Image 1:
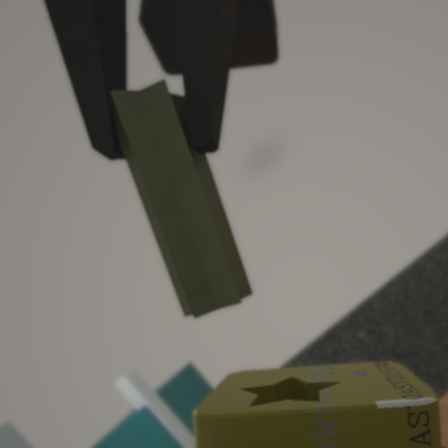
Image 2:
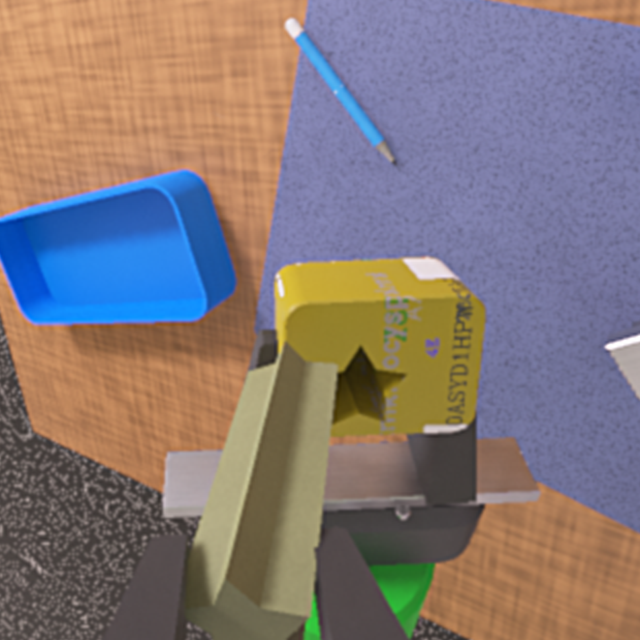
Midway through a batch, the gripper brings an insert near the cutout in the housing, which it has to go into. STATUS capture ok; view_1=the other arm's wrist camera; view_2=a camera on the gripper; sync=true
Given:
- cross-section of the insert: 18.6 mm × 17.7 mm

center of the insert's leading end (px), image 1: (219,306)
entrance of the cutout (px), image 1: (289,390)
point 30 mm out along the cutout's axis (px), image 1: (279,251)
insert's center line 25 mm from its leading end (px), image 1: (184,210)
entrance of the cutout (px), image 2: (359,389)
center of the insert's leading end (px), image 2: (295,380)
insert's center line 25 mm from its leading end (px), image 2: (276,473)
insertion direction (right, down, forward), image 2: [-0.01, -0.34, 0.94]
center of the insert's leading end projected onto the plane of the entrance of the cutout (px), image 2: (287,339)
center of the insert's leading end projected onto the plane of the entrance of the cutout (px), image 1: (224,378)
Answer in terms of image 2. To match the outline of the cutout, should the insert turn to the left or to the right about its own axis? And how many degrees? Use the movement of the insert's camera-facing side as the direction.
12 degrees right
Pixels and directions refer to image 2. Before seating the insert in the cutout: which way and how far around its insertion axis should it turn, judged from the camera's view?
clockwise 12°
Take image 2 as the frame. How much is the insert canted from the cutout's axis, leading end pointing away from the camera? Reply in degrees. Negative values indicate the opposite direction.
-4
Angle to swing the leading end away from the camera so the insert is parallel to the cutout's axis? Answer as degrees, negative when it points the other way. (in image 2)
4
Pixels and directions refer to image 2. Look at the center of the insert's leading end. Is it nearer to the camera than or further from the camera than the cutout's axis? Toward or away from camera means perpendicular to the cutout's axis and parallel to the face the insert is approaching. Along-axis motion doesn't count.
nearer
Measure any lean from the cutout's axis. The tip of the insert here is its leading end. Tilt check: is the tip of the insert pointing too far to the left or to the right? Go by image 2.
right
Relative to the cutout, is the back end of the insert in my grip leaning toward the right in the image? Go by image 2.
No
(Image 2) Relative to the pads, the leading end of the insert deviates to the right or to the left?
right
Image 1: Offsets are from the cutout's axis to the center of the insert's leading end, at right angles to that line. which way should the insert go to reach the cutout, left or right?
right
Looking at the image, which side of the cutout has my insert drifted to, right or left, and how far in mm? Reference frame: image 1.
Left, 15 mm
